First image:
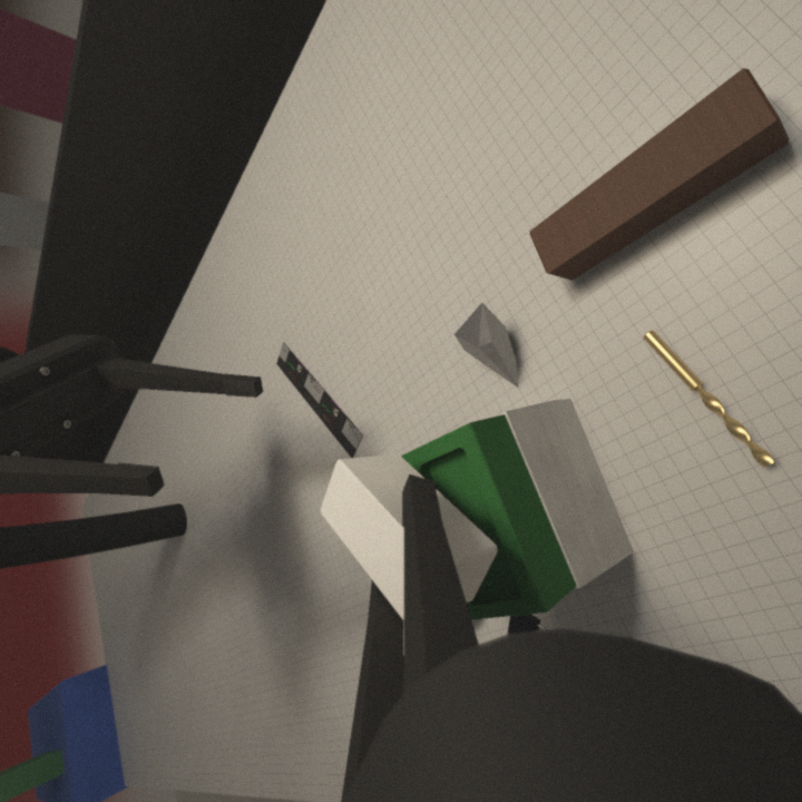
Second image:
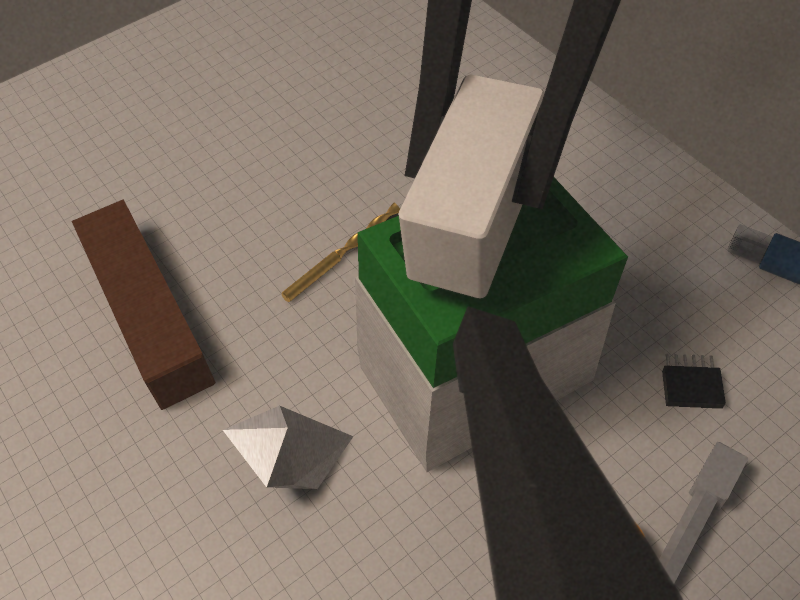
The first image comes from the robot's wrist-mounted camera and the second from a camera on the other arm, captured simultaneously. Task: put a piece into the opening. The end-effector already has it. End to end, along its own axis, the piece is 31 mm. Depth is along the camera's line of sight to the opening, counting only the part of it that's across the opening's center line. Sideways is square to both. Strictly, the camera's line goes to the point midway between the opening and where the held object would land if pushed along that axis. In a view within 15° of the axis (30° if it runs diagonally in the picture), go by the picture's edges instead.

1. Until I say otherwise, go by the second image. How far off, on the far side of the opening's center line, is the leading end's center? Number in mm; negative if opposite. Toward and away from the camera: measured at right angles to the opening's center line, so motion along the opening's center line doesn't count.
-7.2
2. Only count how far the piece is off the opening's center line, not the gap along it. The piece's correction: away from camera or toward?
Away from the camera.
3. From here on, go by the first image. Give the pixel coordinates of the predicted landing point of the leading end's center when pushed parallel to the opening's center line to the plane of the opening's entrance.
[454, 511]
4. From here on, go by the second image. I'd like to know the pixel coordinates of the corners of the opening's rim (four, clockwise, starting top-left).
[386, 236], [535, 175], [581, 225], [427, 293]
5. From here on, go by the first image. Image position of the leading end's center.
[431, 521]
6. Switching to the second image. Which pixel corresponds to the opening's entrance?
[484, 230]
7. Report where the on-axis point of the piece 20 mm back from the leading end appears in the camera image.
[475, 174]
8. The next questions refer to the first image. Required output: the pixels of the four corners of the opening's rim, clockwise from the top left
[418, 465], [463, 445], [523, 599], [470, 605]
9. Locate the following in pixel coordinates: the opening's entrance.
[466, 527]
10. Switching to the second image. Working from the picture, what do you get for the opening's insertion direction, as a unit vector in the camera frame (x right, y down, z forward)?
[-0.02, 0.60, 0.80]
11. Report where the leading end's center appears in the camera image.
[475, 216]
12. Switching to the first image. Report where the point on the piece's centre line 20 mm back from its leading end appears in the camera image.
[393, 530]
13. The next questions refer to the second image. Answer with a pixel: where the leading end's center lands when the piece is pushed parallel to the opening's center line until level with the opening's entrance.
[471, 245]
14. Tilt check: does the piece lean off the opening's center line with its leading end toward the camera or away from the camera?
away
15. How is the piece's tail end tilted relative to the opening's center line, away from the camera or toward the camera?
toward
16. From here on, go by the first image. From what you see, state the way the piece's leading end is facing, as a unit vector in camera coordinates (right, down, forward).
[0.74, 0.01, 0.68]
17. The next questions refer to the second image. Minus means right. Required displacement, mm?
-3.6 mm
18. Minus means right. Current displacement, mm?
3.6 mm
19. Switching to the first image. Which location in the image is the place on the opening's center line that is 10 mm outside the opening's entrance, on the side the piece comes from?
[451, 534]
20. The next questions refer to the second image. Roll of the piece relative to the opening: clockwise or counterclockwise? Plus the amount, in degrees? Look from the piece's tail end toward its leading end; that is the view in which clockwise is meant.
39° counterclockwise
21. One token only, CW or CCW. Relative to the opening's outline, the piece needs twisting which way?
CW
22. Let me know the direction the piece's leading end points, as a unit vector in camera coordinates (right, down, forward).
[0.08, 0.54, 0.84]
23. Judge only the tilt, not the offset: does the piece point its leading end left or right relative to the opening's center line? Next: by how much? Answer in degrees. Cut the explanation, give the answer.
5° right
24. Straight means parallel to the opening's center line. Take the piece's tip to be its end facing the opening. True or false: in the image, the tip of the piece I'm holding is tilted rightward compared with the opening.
True
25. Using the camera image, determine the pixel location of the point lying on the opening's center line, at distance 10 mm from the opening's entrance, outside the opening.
[487, 210]
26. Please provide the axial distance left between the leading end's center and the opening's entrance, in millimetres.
14.3
